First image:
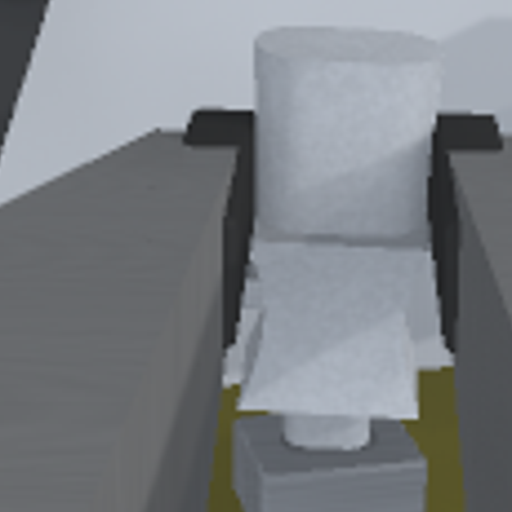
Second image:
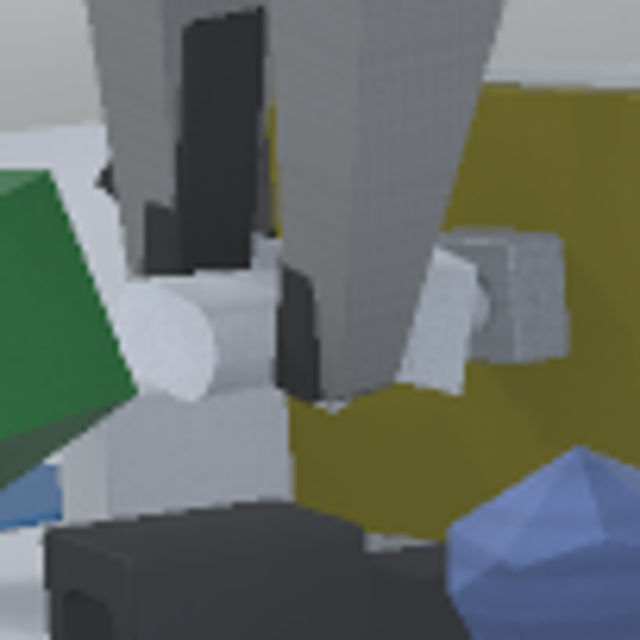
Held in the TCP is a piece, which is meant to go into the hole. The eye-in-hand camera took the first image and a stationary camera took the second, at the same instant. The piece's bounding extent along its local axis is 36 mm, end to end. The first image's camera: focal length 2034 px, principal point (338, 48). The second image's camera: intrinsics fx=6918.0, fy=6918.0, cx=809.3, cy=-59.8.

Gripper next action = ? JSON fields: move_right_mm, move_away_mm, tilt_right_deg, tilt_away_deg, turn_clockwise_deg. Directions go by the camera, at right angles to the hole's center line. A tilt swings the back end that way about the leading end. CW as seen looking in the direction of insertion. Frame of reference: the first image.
{"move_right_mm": 0.3, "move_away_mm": 0.0, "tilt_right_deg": -1, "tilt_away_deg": 2, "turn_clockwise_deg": -15}
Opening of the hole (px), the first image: (329, 438)
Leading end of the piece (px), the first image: (325, 435)
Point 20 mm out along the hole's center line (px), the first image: (336, 224)
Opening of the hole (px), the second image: (465, 300)
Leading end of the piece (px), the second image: (465, 301)
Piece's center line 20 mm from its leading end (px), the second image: (301, 322)
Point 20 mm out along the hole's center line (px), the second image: (304, 328)
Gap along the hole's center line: 0 mm
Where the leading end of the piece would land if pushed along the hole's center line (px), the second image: (467, 301)
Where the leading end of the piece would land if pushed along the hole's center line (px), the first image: (325, 438)
